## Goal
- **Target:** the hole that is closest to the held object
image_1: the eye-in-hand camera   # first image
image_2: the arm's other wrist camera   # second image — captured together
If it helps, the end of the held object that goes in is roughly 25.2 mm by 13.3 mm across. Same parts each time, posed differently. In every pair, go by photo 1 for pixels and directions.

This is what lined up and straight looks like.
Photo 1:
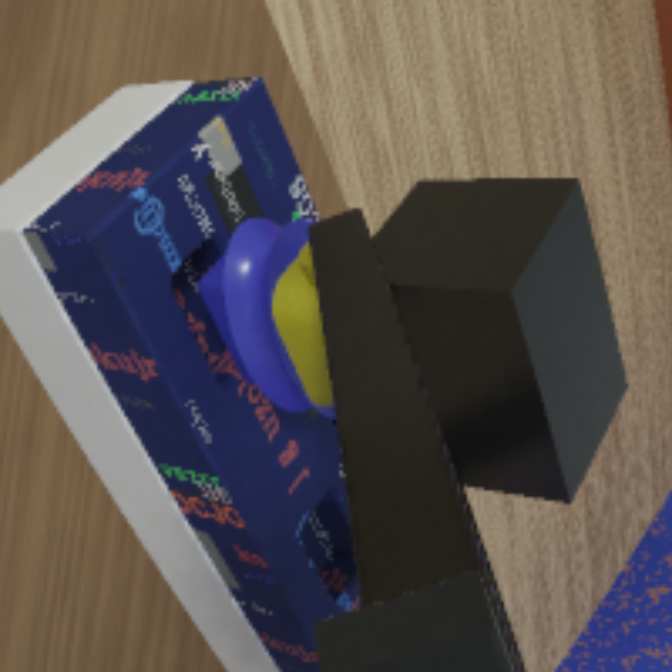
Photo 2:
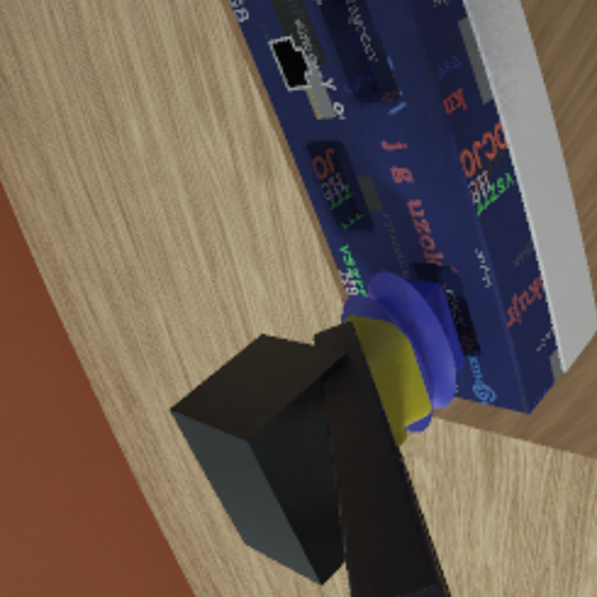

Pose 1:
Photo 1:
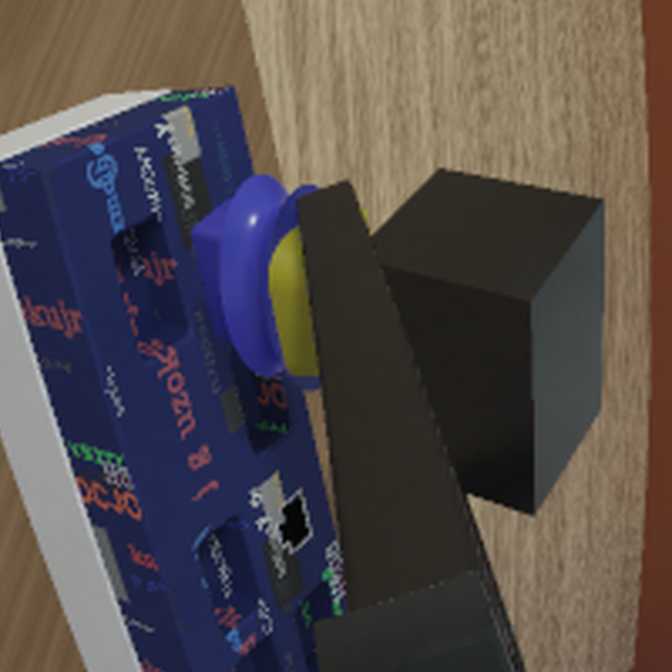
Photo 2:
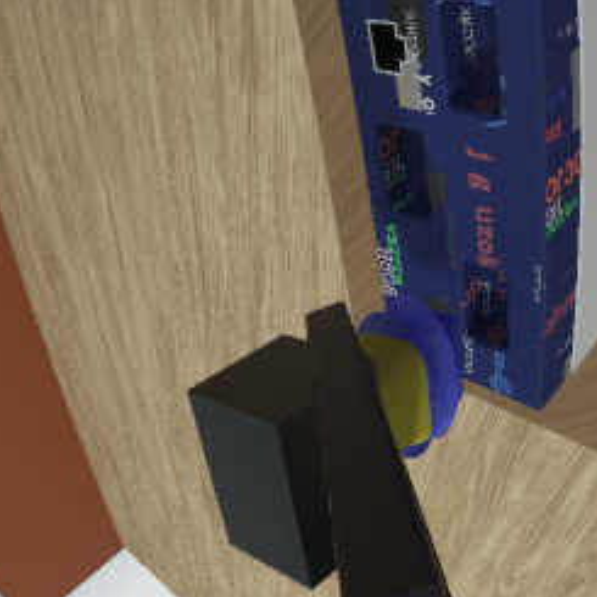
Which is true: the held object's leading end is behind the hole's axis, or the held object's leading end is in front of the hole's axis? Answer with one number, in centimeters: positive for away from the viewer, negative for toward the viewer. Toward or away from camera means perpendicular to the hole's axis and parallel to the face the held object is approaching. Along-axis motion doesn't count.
0.1
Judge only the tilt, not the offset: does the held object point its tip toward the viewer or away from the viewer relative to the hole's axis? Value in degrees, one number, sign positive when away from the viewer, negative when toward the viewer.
-5
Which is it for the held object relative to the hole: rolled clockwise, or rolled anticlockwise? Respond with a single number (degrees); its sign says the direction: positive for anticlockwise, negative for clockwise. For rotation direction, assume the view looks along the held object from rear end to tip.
10
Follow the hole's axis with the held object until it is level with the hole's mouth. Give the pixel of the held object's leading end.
x=159, y=262
